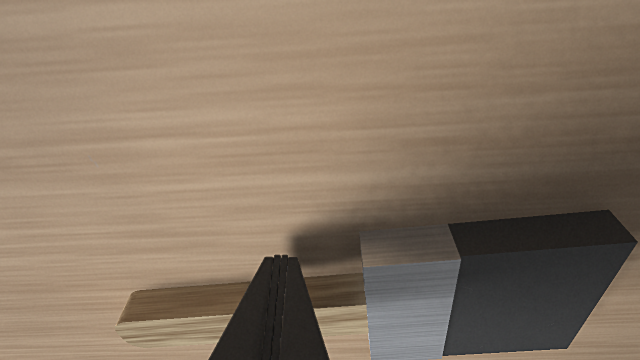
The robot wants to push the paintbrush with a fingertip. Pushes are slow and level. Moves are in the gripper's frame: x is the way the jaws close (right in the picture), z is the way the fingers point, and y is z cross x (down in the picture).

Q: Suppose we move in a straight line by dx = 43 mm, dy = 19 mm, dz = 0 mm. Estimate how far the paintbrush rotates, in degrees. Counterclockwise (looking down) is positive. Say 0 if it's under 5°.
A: 0

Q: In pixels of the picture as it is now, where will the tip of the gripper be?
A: (411, 306)

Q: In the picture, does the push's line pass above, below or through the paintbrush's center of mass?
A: Through it

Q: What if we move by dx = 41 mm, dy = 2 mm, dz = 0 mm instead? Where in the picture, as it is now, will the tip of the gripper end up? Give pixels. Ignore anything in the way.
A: (414, 276)
